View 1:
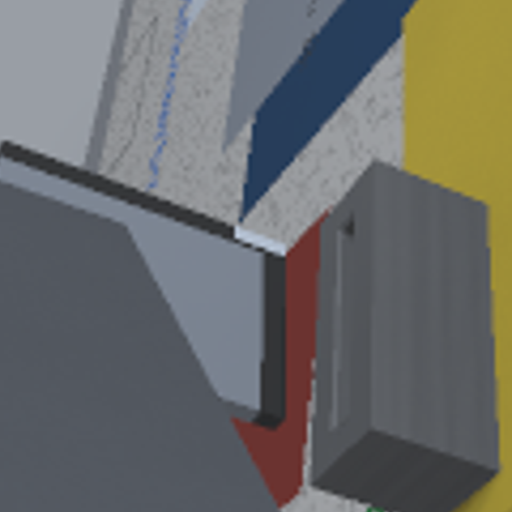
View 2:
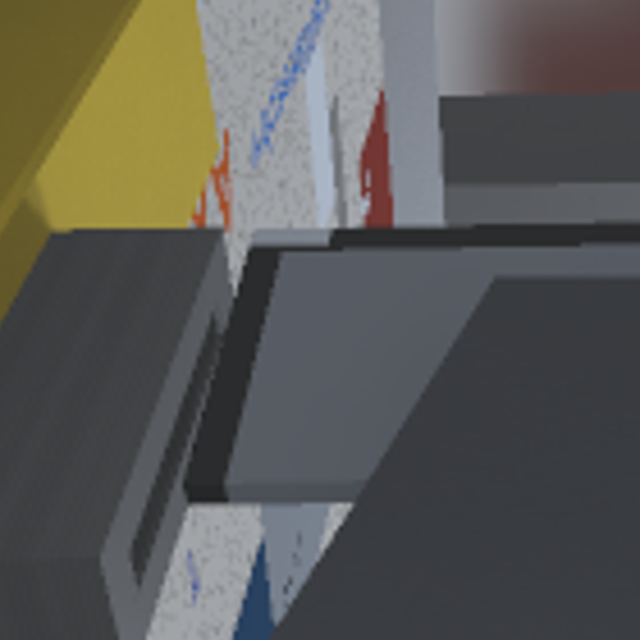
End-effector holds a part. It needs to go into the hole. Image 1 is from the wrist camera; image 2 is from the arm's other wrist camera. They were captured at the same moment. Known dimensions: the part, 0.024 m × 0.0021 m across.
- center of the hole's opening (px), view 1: (343,315)
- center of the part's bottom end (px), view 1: (281,333)
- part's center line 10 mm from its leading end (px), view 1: (192,302)
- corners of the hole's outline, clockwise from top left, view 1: (352,214), (347,411), (332,426), (339,230)
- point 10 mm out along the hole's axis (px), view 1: (253,283)
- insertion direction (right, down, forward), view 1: [0.89, 0.32, 0.31]
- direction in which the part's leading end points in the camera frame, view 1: [0.89, 0.32, 0.31]
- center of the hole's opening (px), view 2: (182,429)
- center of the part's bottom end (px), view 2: (222,354)
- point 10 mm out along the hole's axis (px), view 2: (320,427)
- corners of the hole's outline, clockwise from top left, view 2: (217,304), (222,332), (138,583), (131,552)
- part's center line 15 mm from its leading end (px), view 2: (434,350)
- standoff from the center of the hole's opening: 3.6 mm
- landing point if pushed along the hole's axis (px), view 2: (171,355)
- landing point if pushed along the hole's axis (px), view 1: (313,344)
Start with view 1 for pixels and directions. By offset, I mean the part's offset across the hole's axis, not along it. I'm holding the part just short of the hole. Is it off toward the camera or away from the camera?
It's off away from the camera.
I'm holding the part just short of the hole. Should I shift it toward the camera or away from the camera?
I should shift it toward the camera.
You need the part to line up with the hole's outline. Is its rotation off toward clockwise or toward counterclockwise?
It's off toward counterclockwise.
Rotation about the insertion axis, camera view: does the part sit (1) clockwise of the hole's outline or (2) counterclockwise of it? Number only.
2
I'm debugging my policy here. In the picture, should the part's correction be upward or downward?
Upward
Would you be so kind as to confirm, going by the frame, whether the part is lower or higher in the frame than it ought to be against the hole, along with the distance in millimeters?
Lower, 3.8 mm
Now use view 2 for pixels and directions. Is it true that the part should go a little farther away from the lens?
Yes
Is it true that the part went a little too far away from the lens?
No
